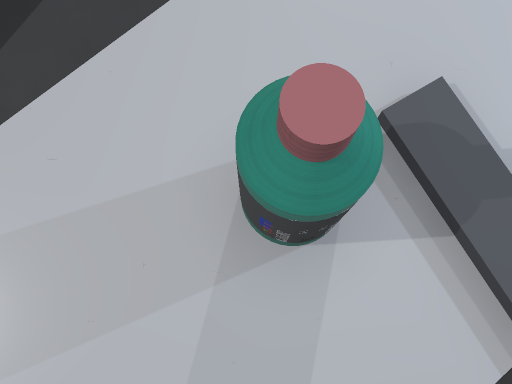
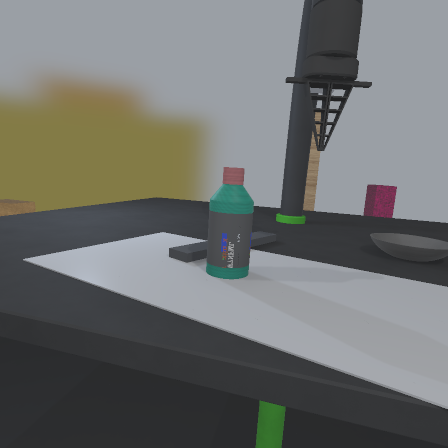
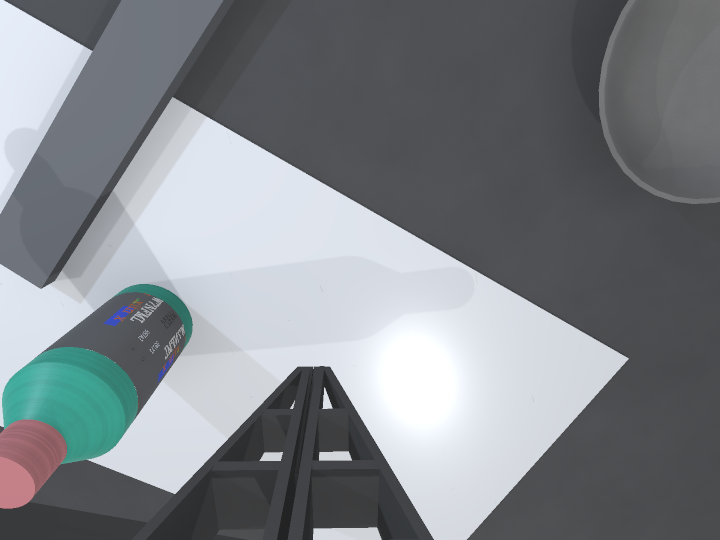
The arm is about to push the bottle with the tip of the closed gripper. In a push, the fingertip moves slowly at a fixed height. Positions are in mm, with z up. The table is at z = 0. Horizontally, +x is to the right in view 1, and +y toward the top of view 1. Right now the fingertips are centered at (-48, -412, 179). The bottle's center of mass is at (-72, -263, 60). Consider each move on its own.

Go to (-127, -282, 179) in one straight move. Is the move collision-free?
Yes

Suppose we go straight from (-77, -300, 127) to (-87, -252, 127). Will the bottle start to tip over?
Yes
